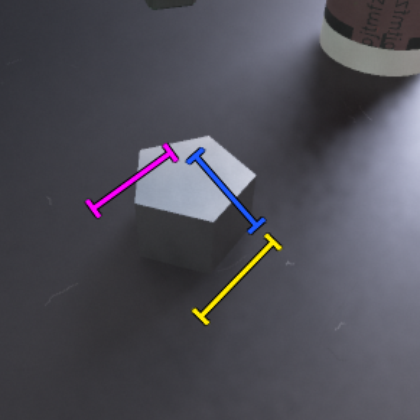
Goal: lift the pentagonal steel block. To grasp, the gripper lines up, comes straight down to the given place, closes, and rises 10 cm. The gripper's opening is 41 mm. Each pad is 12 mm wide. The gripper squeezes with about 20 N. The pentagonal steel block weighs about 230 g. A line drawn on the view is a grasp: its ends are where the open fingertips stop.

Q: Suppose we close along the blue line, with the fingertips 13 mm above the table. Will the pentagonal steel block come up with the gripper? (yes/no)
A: yes
